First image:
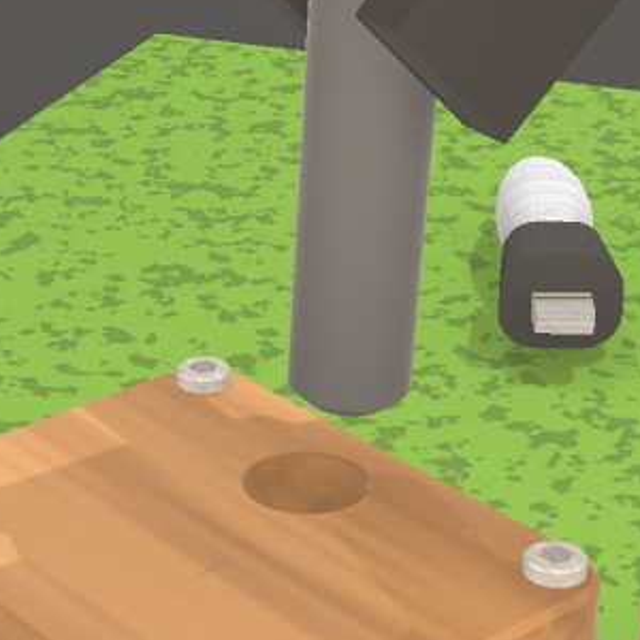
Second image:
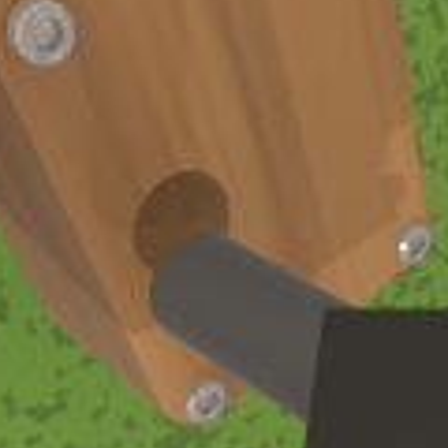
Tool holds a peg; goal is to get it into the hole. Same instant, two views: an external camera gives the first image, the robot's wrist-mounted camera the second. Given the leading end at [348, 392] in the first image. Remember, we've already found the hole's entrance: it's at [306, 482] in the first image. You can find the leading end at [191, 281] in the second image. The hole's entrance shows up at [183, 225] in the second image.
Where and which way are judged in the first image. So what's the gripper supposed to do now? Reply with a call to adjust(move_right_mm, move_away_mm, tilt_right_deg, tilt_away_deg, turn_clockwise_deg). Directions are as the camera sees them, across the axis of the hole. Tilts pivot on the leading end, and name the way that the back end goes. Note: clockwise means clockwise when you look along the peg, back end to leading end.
adjust(-4.6, -3.7, -3, 4, 0)
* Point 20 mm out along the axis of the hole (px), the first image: [307, 322]
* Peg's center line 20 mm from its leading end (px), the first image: [359, 234]
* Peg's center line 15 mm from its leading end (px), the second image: [268, 327]
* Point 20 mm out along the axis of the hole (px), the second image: [283, 292]
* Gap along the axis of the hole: 0.0096 m
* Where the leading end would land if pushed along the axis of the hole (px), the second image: [145, 248]
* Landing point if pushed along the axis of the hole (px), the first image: [346, 466]

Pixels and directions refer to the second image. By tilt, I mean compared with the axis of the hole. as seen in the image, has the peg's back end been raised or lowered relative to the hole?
it's been raised.
